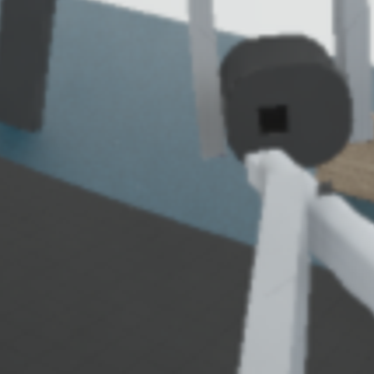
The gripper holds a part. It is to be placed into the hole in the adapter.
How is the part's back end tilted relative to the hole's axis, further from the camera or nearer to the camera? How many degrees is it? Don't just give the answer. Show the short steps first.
Leading end at (259, 165)
30 mm back along its center line: (342, 241)
If it were straight, that would be at (288, 282)
The difference has a component of 21.3 px nearer to the camera
At about 8.4 px/mm, that's 21.3 / 8.4 = 2.5 mm
Its back end leans asin(2.5 / 30) = 5° that way, so its leading end points further from the camera
Answer: Nearer, 5°
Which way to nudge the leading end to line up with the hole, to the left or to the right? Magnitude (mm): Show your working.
Leading end at (259, 165), hole at (273, 120)
Gap along the axis ≈ 10.3 mm
Pushed straight in, it lands at (253, 137)
Its miss has a component of 24.0 px to the left
Scale that way ≈ 6.99 px/mm
Offset = 24.0 / 6.99 = 3.4 mm
Answer: Right, 3.4 mm
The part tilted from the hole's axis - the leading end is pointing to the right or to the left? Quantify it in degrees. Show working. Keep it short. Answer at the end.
Leading end at (259, 165)
30 mm back along its center line: (342, 241)
If it were straight, that would be at (288, 282)
The difference has a component of 63.2 px to the right
At about 9.91 px/mm, that's 63.2 / 9.91 = 6.4 mm
Its back end leans asin(6.4 / 30) = 12° that way, so its leading end points to the left
Answer: Left, 12°
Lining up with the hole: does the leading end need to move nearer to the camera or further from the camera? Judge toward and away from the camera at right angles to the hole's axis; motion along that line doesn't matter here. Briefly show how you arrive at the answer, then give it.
Leading end at (259, 165), hole at (273, 120)
Gap along the axis ≈ 10.3 mm
Pushed straight in, it lands at (253, 137)
Its miss has a component of 11.1 px further from the camera
Scale that way ≈ 6.5 px/mm
Offset = 11.1 / 6.5 = 1.7 mm
Answer: Nearer
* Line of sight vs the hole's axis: 21°
